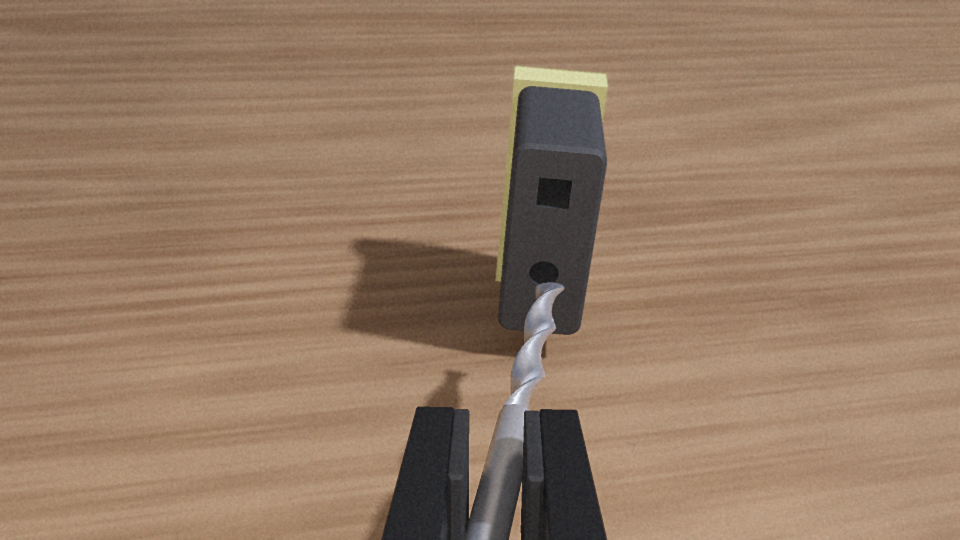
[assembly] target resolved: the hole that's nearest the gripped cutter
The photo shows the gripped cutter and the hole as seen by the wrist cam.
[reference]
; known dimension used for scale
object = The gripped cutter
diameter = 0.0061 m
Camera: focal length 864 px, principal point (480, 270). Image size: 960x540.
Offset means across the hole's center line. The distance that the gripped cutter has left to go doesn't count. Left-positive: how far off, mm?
-1.3 mm
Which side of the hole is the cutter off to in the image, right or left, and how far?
Right, 1.3 mm
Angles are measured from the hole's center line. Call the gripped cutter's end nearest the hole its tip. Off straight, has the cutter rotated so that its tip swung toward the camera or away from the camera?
Away from the camera
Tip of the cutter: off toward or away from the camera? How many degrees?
Away, 3°
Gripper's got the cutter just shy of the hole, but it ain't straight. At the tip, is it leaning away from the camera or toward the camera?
Away
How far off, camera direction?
2.0 mm too close to the camera.
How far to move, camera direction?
2.0 mm away from the camera.
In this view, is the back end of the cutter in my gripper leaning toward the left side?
Yes
